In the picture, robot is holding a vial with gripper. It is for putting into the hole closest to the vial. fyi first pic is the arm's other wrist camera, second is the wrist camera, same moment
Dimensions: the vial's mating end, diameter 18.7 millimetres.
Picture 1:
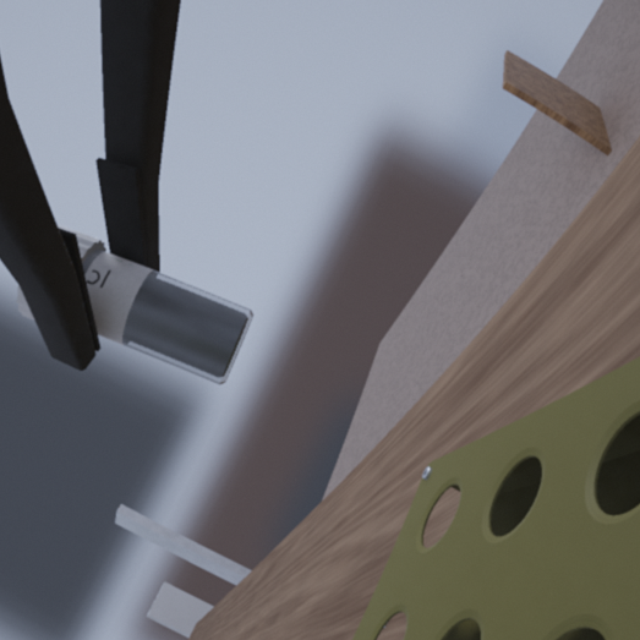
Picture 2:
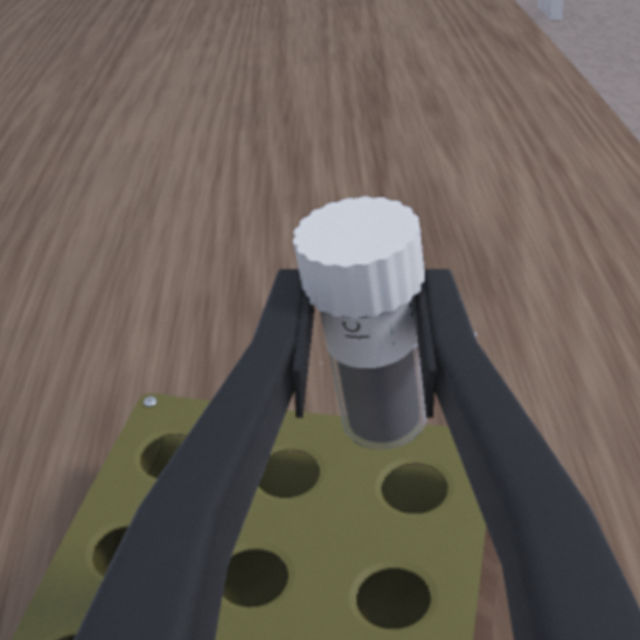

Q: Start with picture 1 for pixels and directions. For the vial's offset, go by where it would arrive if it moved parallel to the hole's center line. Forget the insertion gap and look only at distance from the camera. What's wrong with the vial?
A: Too close to the camera.
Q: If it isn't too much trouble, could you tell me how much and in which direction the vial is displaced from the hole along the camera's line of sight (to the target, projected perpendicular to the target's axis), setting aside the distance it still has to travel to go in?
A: 1 mm toward the camera
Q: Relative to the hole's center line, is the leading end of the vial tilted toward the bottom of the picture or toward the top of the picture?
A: up
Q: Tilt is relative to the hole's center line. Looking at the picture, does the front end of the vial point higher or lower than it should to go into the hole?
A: higher
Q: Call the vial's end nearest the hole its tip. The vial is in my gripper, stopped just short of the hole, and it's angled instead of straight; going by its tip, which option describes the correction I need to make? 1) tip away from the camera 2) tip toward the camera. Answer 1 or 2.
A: 2
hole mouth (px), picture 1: (512, 494)
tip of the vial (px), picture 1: (239, 348)
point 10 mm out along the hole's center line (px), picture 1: (480, 476)
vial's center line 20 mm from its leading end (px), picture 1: (158, 315)
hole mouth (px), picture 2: (393, 596)
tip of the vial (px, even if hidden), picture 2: (385, 421)
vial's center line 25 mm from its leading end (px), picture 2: (372, 336)
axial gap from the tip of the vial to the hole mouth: 75 mm
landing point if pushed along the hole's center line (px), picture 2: (392, 598)
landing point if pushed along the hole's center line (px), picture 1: (513, 494)
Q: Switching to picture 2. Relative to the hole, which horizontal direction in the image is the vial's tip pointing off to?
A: Right
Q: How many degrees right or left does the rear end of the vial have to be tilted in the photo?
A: 4° right.
